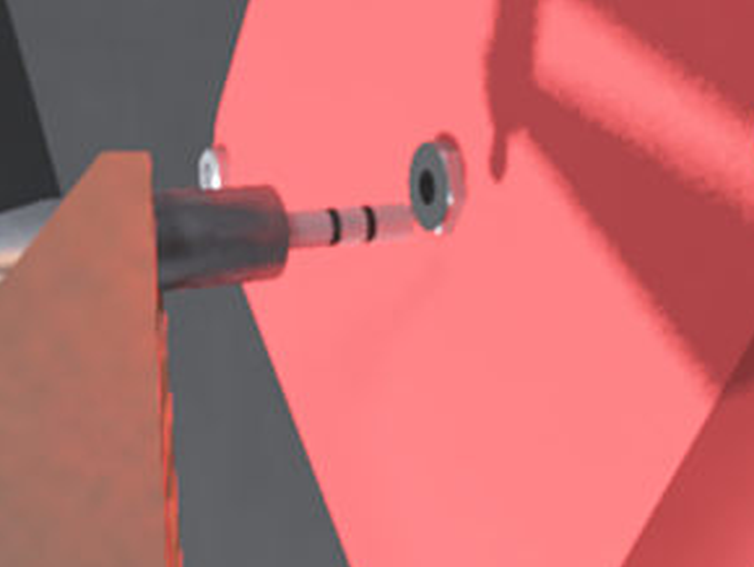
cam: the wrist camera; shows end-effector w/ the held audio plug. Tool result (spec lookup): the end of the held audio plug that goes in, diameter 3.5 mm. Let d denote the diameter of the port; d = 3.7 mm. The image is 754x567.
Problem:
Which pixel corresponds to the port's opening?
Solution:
[427, 187]
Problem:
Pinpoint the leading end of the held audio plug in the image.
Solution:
[409, 220]
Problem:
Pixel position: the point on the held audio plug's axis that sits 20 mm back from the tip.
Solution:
[207, 237]
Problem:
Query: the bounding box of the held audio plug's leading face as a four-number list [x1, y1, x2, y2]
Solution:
[402, 207, 415, 233]
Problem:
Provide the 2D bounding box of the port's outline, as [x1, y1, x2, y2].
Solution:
[419, 168, 435, 205]
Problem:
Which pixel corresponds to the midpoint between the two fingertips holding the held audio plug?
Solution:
[134, 214]
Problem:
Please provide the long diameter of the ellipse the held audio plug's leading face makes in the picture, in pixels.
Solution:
26
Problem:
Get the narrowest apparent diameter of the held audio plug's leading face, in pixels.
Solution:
12
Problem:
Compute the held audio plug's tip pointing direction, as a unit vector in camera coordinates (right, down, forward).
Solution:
[0.89, -0.06, 0.46]
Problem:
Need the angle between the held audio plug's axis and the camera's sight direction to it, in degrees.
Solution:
62
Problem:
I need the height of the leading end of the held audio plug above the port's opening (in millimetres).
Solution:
7
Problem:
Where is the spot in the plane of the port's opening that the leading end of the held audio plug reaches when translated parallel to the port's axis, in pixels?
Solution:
[474, 216]
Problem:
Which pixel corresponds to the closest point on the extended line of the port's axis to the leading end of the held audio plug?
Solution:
[364, 190]
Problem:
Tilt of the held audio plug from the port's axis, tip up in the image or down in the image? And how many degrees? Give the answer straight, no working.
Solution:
1° up
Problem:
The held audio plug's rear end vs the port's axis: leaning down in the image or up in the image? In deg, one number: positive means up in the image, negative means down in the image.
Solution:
-1
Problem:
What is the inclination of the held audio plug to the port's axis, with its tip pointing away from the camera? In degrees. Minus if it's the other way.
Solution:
2
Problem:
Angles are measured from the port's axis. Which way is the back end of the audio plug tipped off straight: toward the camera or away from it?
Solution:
The back end is tipped toward the camera.
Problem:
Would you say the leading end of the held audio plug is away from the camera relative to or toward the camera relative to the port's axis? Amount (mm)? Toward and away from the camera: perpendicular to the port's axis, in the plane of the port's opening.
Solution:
10 mm toward
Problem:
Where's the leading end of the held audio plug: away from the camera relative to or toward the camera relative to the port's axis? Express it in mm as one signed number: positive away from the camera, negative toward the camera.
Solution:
-10
